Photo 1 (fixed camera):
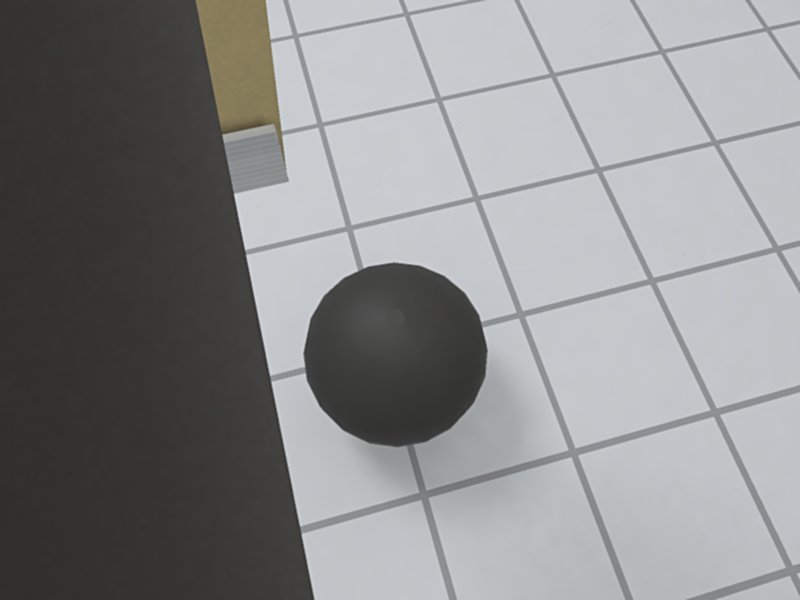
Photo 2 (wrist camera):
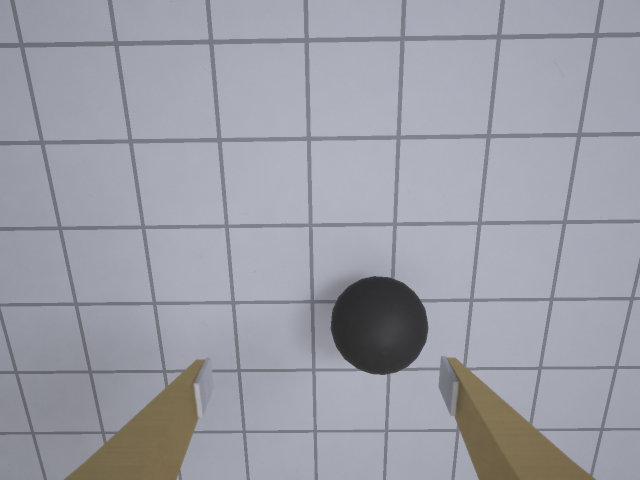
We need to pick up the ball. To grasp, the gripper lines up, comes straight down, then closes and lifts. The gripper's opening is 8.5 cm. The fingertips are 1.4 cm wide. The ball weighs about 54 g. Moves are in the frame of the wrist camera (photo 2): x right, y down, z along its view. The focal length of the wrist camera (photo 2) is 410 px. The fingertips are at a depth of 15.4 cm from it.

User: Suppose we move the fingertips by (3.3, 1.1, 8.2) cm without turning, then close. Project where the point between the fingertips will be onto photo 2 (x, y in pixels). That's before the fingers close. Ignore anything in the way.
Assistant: (381, 345)

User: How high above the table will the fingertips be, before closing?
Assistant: 3.4 cm

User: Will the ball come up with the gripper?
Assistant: Yes.
